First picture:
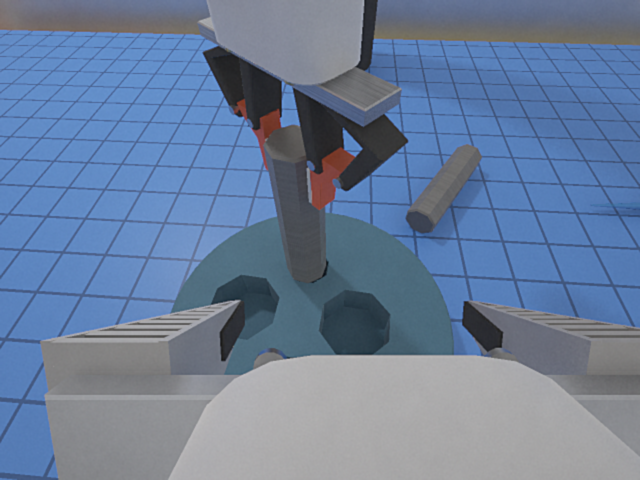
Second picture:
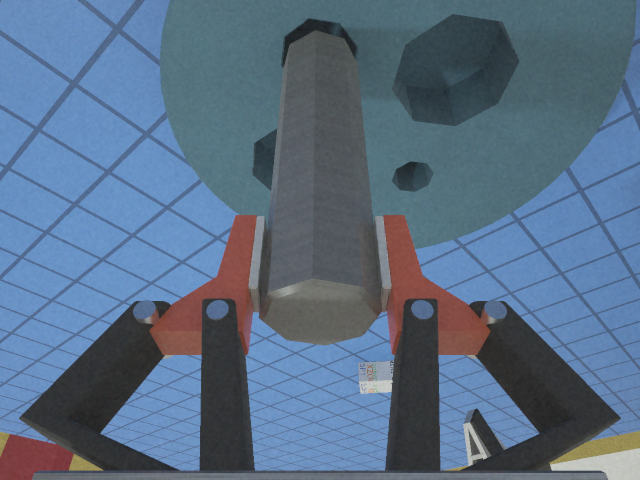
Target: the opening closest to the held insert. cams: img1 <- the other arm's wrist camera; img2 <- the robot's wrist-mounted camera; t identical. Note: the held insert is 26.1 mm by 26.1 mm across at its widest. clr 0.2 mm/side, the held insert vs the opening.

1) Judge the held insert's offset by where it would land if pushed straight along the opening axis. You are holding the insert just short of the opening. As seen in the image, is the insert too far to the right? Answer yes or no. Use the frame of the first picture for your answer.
No
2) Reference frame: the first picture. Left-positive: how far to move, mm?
-2 mm
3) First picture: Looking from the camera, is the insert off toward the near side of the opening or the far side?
Near side
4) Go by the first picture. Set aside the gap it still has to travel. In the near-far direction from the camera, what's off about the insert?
It's too near the camera.
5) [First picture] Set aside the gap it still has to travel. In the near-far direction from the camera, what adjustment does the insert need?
Move it farther from the camera.
